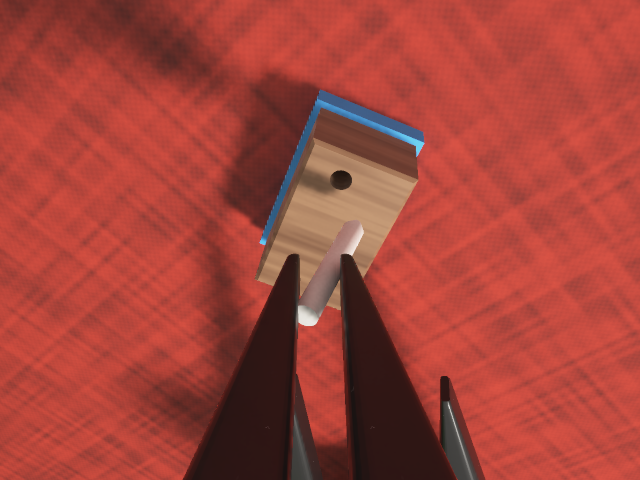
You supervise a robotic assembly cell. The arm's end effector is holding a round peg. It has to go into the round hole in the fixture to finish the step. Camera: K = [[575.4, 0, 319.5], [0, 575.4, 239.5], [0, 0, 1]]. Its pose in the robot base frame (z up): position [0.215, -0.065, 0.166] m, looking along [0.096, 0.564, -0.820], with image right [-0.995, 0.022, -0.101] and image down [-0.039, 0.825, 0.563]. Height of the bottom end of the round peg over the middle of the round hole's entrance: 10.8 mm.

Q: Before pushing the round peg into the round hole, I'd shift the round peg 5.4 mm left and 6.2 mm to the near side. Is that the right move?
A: No. Tilt the round peg's tail end 14° right, pivoting on its leading end. Then make that move, and guide it straight in.

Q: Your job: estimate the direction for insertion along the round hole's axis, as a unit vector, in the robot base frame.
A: [0.00, 0.00, -1.00]

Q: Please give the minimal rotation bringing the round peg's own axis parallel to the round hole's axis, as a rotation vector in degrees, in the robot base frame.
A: [0, -14, 0]

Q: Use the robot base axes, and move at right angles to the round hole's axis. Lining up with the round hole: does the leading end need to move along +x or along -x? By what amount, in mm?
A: +x, 4.8 mm

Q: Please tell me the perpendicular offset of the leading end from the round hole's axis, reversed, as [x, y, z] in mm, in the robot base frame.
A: [4.8, -6.7, 0.0]

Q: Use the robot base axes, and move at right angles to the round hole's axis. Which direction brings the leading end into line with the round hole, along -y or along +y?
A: -y
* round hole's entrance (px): (341,180)
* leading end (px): (356,223)
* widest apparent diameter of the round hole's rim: 22 px
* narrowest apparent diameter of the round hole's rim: 20 px
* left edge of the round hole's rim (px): (329,178)
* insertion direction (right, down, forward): [0.10, -0.56, 0.82]
